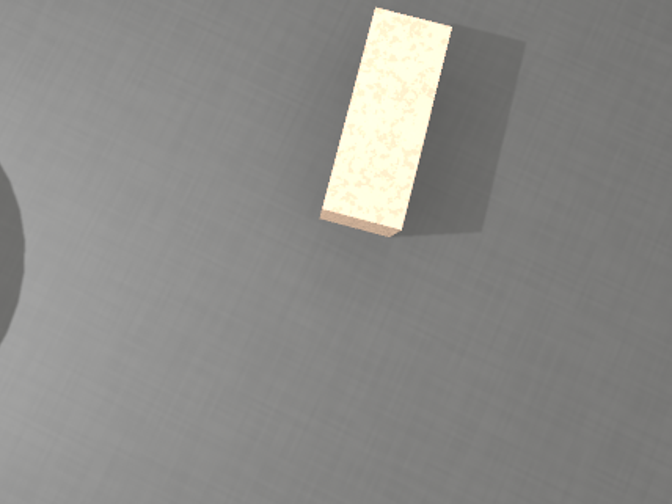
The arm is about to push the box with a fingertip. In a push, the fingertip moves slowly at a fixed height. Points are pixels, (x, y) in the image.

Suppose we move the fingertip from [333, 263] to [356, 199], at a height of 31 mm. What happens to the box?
It slides along with almost no turn.
